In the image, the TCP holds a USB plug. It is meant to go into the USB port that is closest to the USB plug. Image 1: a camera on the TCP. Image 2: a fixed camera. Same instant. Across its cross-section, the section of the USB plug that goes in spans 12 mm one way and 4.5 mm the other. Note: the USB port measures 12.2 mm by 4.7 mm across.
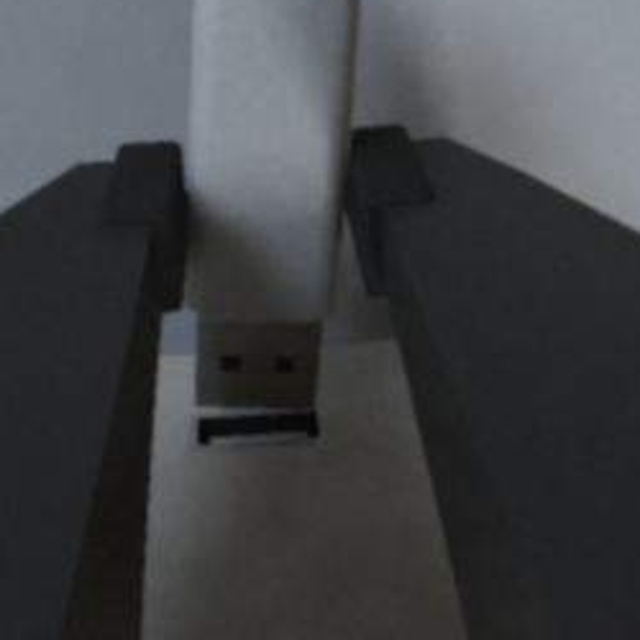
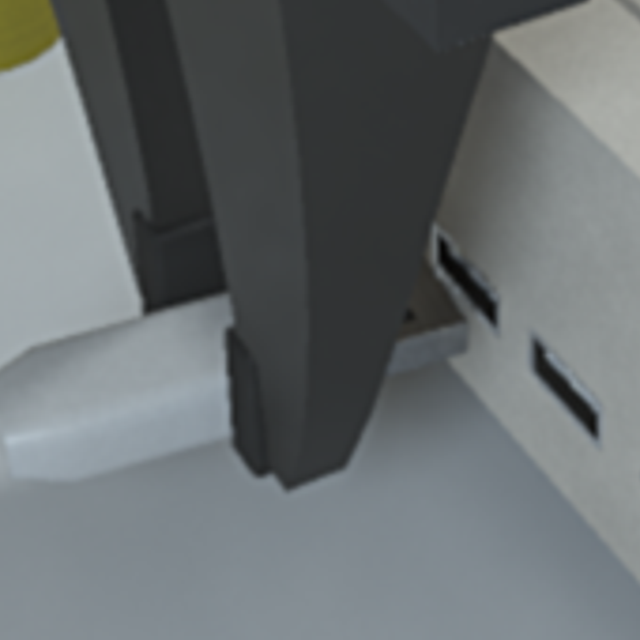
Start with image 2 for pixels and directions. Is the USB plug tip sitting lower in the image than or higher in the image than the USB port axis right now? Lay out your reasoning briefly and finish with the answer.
Leading end at (446, 303), USB port at (466, 279)
Gap along the axis ≈ 2.6 mm
Pushed straight in, it lands at (467, 295)
Its miss has a component of 14.4 px down in the image
Scale that way ≈ 9.52 px/mm
Offset = 14.4 / 9.52 = 1.5 mm
So: Lower
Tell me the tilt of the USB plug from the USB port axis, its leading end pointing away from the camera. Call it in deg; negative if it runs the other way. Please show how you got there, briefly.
Leading end at (446, 303)
30 mm back along its center line: (175, 379)
If it were straight, that would be at (188, 400)
The difference has a component of 7.0 px farther from the camera
At about 2.75 px/mm, that's 7.0 / 2.75 = 2.5 mm
Its back end leans asin(2.5 / 30) = 5° that way, so its leading end points closer to the camera
So: -5
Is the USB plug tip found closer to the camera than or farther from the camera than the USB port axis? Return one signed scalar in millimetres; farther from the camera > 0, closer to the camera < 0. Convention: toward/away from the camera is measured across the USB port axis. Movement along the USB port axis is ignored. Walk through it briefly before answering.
Image 2: leading end at (446, 303), USB port at (466, 279)
Image 1: leading end at (254, 397), USB port at (258, 428)
Let g be the gap along the axis, d the offset away from image 2's camera, and s the offset downward in image 2
s ≈ 1.5 mm
In image 2 it looks 2.9 mm out along the axis: 0.92 g + 0.39 d = 2.9
In image 1 it looks -0.1 mm across the axis (right is positive): 0.73 d - 0.68 s = -0.1
Solving: g = 2.6 mm, d = 1.3 mm
So: 1.3
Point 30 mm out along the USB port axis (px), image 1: (233, 163)
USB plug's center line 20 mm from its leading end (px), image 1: (264, 226)
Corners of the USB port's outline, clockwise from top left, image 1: (197, 417), (317, 409), (320, 437), (196, 445)
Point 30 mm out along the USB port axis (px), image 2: (209, 376)
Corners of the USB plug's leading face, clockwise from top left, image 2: (423, 253), (469, 321), (469, 354), (423, 285)
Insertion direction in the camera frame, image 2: [0.88, -0.32, 0.35]
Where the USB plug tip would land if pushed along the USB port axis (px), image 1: (256, 416)
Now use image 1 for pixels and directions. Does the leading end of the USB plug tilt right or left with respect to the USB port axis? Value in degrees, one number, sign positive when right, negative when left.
-7
